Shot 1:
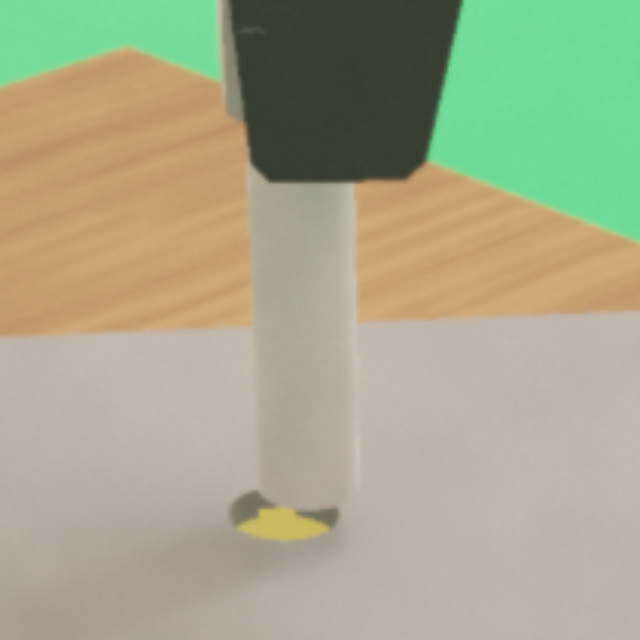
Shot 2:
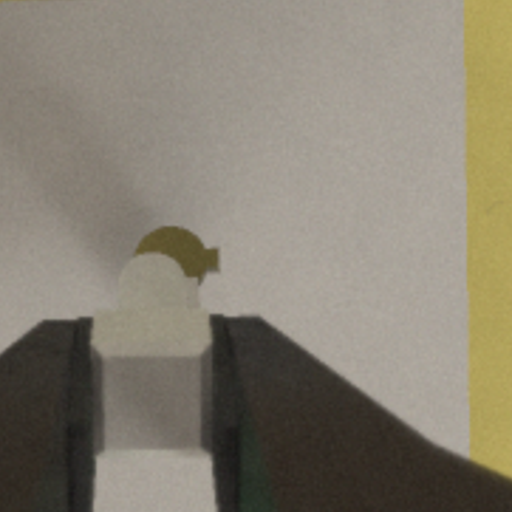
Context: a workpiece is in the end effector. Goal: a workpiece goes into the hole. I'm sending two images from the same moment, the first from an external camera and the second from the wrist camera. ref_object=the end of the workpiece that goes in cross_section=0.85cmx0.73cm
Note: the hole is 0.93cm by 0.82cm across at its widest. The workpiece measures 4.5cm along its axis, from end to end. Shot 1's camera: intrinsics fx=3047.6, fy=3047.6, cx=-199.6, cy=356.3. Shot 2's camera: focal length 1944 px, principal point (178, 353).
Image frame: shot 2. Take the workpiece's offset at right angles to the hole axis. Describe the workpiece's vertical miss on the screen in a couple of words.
Too far down
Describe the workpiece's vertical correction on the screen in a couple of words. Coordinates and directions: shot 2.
Move it up
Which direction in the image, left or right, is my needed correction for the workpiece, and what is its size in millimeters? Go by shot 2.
Right, 2.0 mm
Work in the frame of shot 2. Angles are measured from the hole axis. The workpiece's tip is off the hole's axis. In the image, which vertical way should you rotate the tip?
Up
